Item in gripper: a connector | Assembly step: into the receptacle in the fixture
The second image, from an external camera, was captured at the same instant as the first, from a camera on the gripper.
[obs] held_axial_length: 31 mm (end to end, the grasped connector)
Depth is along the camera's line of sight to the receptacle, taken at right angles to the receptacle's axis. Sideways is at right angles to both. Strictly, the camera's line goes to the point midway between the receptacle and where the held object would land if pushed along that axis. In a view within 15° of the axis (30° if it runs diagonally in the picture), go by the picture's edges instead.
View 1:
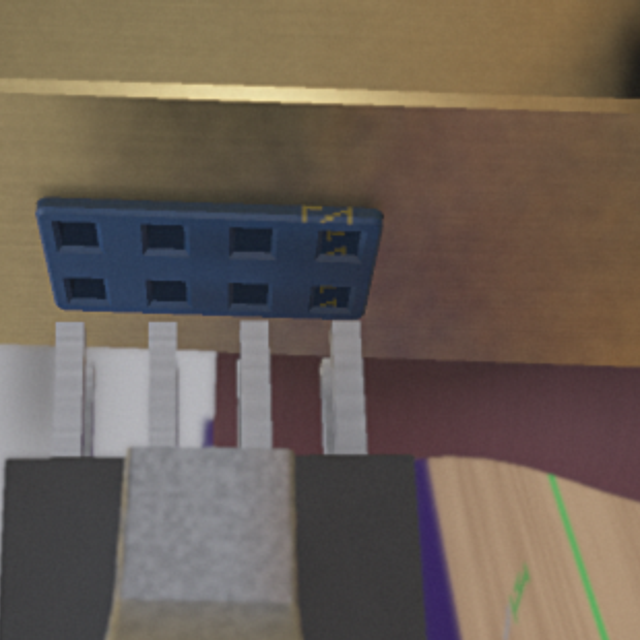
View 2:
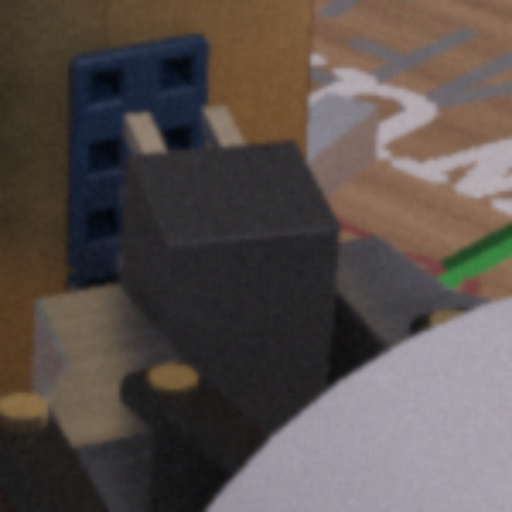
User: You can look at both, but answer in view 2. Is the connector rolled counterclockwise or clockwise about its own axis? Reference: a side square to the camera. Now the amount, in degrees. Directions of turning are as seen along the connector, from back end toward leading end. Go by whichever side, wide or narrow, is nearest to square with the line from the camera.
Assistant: 24° clockwise

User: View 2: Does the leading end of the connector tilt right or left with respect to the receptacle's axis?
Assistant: right

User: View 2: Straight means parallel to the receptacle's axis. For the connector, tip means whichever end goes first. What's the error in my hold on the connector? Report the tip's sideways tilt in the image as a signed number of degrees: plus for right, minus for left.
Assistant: 10°
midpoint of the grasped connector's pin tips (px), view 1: (208, 346)
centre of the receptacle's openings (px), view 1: (209, 270)
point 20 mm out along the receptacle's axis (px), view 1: (199, 455)
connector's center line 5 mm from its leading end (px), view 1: (208, 397)
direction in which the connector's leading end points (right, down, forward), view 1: [-0.01, -0.96, 0.29]
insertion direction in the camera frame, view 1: [0.03, -0.89, 0.45]
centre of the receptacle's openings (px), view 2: (140, 186)
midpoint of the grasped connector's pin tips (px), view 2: (169, 223)
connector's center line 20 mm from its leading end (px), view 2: (216, 325)
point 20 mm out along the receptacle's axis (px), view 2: (219, 270)
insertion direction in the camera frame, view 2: [-0.34, -0.53, 0.78]
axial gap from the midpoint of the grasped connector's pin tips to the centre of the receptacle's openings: 8.4 mm
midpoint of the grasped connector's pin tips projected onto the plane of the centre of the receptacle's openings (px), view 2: (136, 189)
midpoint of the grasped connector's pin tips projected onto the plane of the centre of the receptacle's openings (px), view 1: (212, 273)
